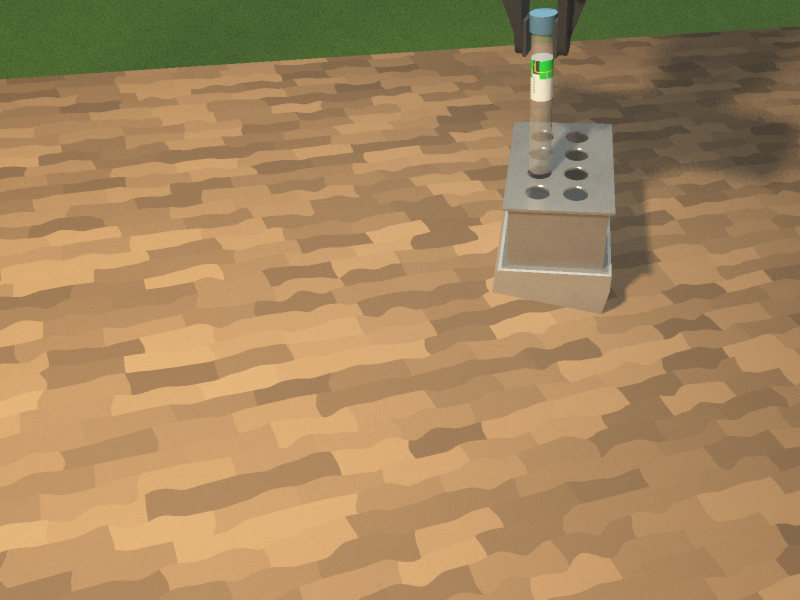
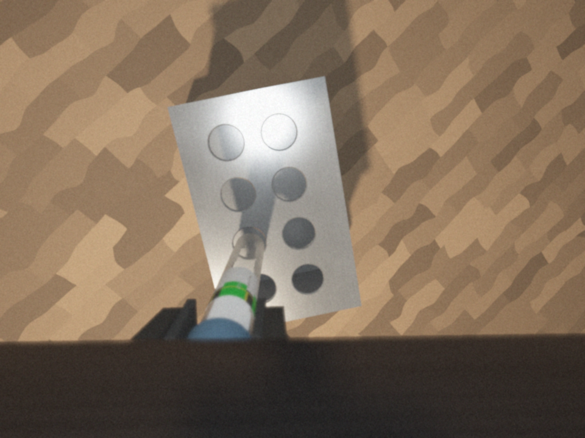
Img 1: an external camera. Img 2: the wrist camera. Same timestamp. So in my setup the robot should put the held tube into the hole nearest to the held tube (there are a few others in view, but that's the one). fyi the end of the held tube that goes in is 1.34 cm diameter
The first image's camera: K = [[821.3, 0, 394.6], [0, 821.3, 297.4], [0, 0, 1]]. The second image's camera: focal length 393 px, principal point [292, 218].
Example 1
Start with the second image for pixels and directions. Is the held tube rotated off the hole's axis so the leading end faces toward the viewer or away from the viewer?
Away

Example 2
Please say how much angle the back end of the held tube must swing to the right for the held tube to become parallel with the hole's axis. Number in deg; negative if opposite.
+3

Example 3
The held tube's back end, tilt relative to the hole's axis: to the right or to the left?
Left
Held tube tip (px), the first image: [539, 170]
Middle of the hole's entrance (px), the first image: [539, 172]
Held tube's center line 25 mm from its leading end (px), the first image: [540, 135]
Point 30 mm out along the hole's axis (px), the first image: [541, 131]
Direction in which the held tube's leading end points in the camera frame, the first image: [0.09, 0.80, 0.60]
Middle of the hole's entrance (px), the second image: [249, 243]
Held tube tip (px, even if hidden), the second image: [250, 246]
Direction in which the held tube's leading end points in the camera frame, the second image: [-0.03, -0.19, 0.98]
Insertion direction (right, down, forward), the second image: [-0.07, -0.25, 0.97]
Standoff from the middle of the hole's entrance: 2.0 mm
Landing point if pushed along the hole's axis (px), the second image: [250, 245]
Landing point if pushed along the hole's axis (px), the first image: [539, 173]
